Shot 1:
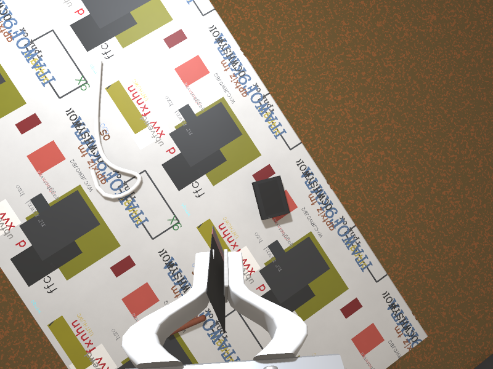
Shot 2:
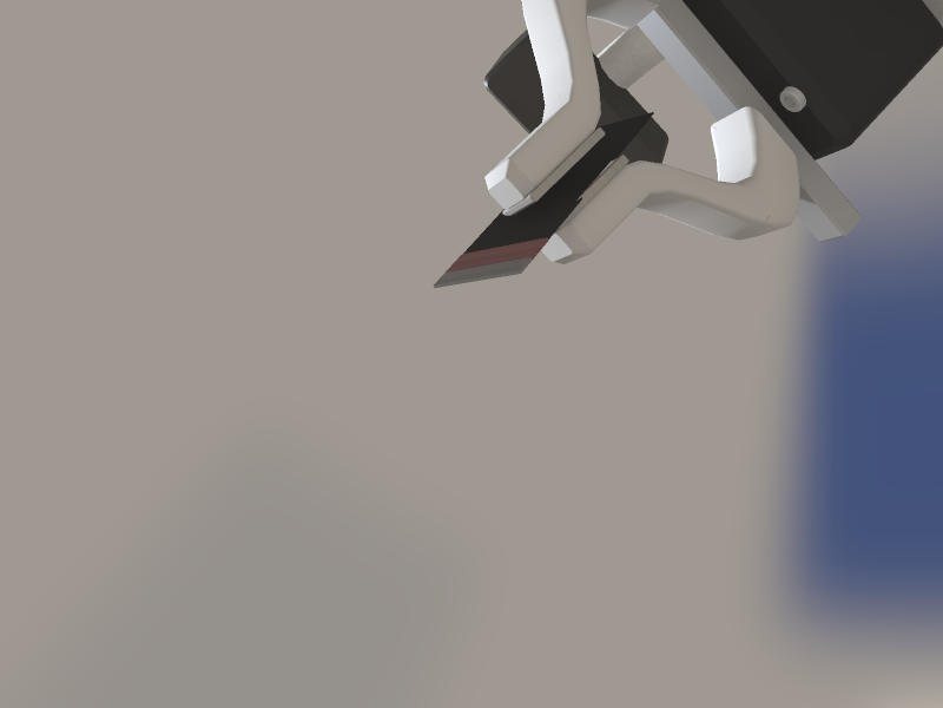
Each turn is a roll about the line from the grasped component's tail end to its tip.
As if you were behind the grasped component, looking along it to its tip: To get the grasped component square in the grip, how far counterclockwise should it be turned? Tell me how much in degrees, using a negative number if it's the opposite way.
-20

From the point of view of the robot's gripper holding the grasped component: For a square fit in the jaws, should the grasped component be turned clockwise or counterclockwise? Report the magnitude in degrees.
Clockwise, 20 degrees
